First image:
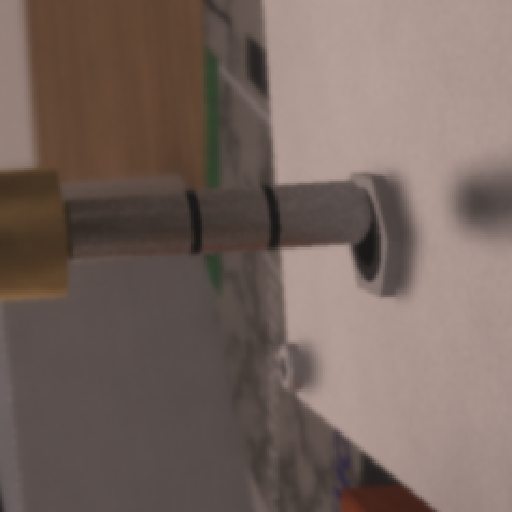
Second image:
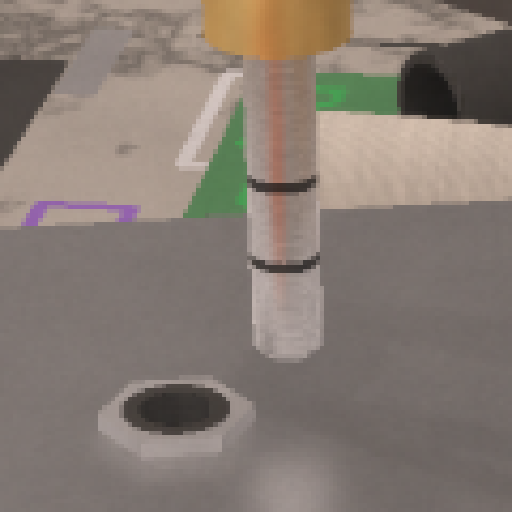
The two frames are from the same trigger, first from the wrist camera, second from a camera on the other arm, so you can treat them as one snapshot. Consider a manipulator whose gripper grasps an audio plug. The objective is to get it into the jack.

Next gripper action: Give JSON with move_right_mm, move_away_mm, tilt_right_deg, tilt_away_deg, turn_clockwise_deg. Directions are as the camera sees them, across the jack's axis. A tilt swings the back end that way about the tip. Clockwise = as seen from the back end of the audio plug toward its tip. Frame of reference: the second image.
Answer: {"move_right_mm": -10.5, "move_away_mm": -4.4, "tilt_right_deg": 0, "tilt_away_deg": 0, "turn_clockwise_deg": 0}
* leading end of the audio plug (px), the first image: (363, 211)
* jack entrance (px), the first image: (364, 234)
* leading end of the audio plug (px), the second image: (288, 350)
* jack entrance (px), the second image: (176, 409)
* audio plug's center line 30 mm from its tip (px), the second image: (278, 32)
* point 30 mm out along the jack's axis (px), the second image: (159, 92)
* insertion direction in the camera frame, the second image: [0.00, 0.82, 0.57]
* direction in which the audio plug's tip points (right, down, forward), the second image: [0.00, 0.82, 0.57]
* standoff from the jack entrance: 3.4 mm
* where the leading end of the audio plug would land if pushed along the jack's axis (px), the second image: (289, 384)
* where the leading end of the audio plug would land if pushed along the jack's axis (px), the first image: (397, 208)
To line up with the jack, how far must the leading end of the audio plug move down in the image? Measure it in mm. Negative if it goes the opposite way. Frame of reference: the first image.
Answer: 2.3
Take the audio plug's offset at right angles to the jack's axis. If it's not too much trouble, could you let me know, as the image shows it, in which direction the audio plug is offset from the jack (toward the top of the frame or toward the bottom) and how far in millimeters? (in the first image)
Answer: Toward the top of the frame, 2.3 mm
